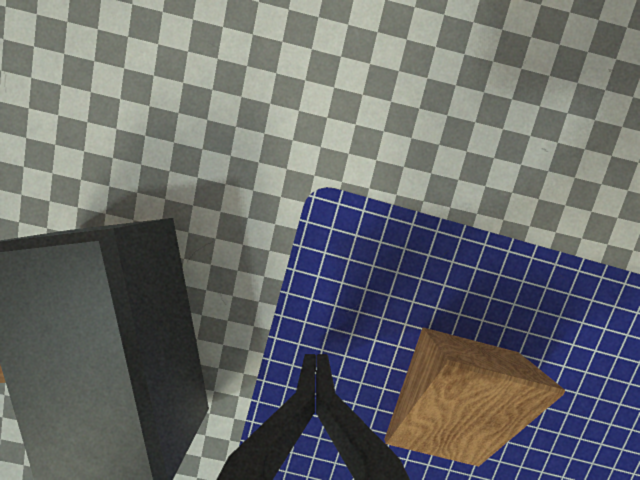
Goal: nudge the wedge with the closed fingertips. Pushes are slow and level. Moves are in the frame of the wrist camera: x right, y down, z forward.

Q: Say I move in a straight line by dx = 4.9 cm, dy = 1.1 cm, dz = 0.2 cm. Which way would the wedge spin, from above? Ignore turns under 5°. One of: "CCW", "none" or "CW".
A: none

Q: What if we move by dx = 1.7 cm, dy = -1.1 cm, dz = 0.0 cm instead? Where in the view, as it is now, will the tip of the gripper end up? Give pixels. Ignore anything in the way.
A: [355, 338]
